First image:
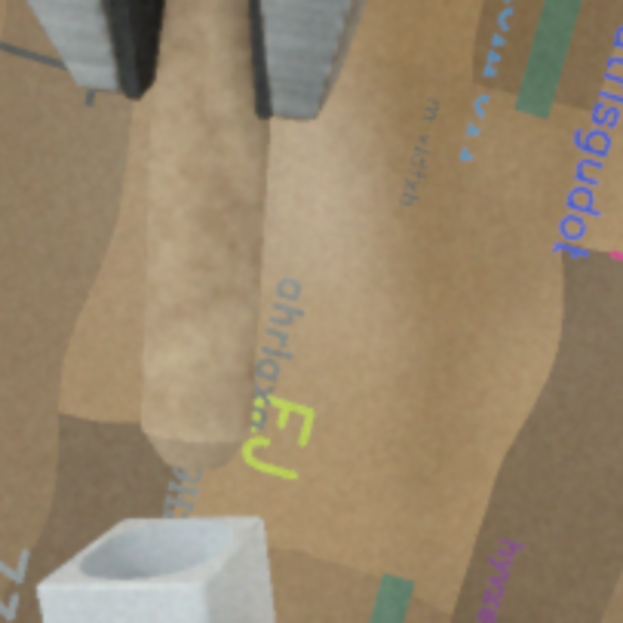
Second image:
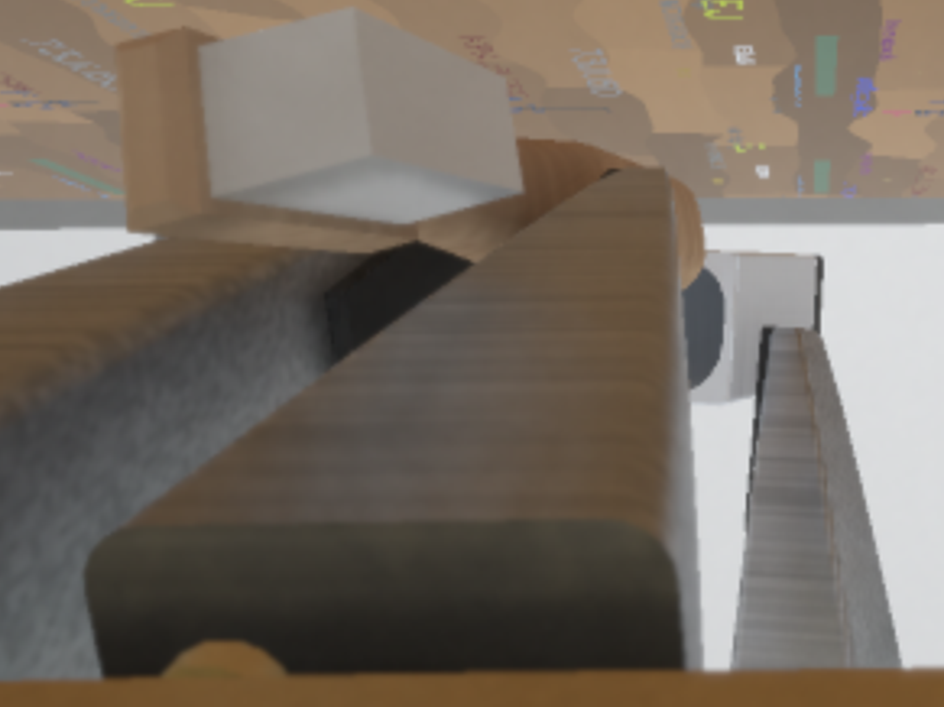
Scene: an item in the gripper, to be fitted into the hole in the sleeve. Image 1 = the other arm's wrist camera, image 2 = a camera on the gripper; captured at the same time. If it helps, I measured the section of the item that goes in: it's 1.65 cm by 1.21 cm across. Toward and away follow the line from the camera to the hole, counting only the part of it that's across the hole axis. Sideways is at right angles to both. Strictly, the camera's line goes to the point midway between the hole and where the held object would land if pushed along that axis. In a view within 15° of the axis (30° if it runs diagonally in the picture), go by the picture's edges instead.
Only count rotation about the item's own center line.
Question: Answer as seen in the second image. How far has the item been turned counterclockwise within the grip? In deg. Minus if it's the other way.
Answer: 14
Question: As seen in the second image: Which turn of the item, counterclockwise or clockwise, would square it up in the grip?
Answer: Clockwise
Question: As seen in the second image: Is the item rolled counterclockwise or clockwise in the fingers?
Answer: Counterclockwise
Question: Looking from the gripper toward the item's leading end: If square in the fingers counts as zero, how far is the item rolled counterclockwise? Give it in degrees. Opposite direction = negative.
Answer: 14
